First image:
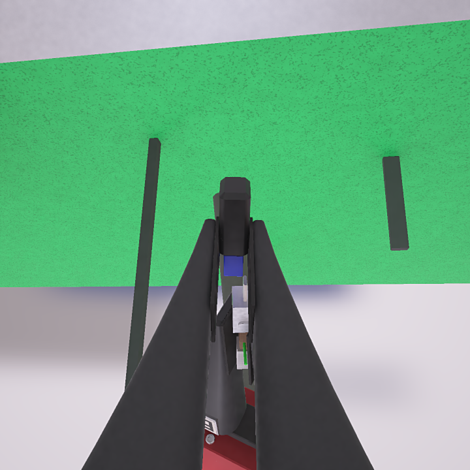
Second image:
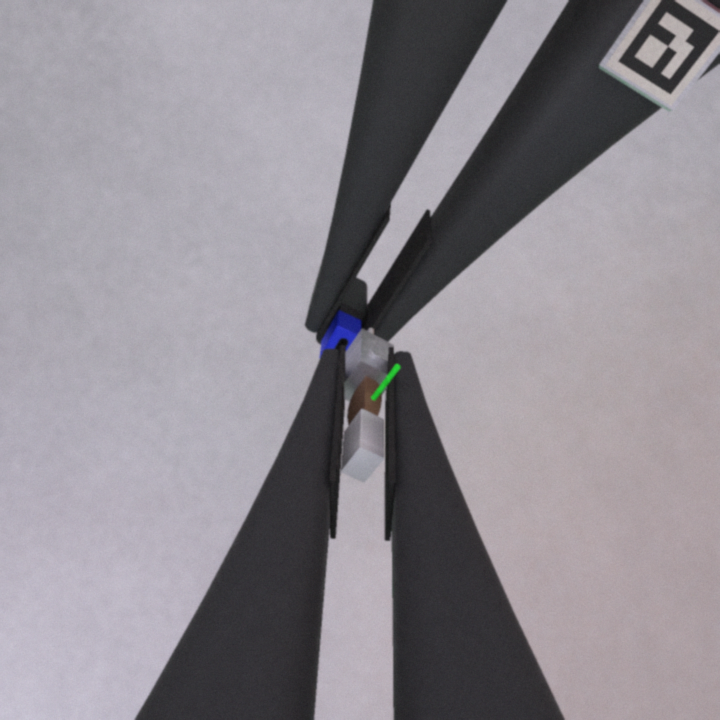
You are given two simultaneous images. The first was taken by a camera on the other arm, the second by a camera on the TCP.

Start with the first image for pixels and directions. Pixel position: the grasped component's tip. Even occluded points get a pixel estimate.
(245, 280)
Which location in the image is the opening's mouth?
(233, 267)
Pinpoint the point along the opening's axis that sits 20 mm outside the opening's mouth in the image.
(232, 309)
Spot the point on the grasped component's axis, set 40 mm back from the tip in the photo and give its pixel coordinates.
(243, 353)
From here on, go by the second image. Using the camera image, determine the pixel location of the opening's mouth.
(340, 348)
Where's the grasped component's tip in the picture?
(367, 335)
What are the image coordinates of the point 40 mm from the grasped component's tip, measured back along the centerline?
(363, 446)
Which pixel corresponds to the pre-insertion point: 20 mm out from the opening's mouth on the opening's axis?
(336, 392)
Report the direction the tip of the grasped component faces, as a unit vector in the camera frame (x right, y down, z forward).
[0.03, -0.55, 0.83]
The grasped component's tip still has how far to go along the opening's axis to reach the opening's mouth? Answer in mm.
0 mm
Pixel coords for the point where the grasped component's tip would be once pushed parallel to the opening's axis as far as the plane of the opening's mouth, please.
(367, 334)
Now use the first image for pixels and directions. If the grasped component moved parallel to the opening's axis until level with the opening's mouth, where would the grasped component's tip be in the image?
(245, 279)
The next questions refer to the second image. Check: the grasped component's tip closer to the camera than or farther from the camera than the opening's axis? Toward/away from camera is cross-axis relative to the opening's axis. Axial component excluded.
closer
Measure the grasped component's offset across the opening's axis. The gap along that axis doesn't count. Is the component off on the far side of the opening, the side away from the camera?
No
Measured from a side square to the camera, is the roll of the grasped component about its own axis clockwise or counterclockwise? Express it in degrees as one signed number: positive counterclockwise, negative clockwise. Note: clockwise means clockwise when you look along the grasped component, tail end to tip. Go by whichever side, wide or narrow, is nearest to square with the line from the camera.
-29
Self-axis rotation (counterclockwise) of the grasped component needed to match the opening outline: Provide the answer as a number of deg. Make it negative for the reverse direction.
3
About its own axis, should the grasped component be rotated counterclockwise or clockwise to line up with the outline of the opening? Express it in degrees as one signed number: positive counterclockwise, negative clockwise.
3
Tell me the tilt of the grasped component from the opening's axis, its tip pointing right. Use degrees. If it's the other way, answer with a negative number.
1
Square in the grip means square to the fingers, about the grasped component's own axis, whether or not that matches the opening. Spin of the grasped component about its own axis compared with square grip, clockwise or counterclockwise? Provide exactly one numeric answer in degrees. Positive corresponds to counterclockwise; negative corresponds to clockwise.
-29
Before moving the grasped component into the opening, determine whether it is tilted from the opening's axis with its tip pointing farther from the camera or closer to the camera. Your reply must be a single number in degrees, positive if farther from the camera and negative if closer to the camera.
-4
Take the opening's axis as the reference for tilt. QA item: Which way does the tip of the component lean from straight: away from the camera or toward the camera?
The tip leans 4° toward the camera.
